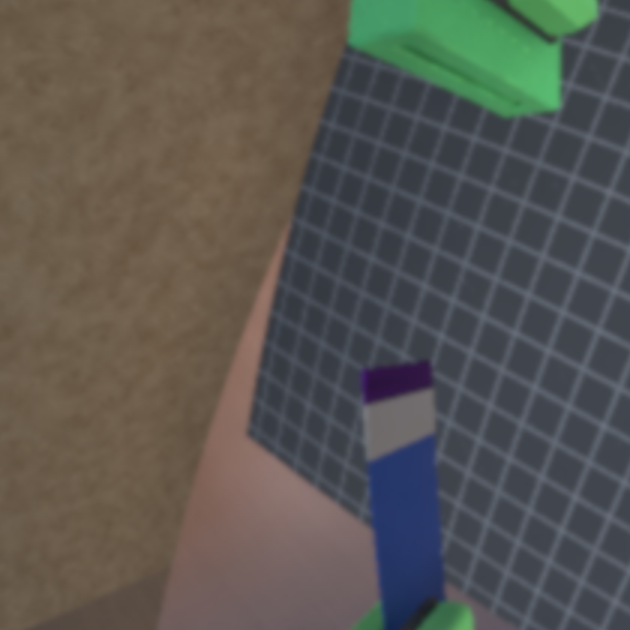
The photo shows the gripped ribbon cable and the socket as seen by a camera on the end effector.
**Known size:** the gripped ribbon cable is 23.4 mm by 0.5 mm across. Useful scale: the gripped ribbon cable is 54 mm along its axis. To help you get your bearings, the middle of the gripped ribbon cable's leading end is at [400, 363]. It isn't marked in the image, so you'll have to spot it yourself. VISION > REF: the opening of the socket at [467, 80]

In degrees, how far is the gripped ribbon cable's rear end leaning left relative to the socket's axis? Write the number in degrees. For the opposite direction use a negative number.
0
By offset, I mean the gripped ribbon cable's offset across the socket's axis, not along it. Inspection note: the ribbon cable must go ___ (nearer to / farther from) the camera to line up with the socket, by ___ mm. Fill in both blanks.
Nearer to, 16.2 mm
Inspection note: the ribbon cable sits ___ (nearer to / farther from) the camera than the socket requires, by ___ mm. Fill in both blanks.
Farther from, 16.2 mm
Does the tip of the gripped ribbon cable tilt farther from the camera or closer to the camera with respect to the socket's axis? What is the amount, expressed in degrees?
1° farther
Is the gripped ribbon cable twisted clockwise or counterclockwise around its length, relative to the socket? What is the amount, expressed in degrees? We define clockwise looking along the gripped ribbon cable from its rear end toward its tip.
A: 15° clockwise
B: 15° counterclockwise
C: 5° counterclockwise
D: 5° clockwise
A
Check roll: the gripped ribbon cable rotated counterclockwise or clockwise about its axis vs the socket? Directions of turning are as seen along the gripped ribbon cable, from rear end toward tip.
Clockwise
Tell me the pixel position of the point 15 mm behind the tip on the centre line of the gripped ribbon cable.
[407, 484]
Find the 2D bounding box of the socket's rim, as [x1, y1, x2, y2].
[395, 45, 524, 108]
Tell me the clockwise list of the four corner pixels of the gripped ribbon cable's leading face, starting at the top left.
[363, 368], [428, 359], [431, 359], [367, 368]
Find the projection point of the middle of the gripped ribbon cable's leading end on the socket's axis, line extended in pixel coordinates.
[466, 367]
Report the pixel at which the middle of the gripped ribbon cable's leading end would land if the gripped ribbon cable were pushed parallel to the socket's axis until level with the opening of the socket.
[401, 121]
